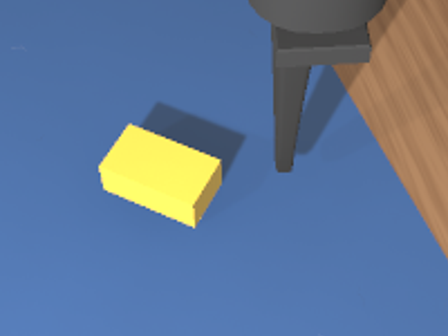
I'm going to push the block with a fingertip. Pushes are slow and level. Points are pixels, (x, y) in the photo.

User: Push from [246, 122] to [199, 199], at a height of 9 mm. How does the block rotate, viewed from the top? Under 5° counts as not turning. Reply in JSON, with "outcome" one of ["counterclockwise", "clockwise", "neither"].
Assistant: {"outcome": "clockwise"}
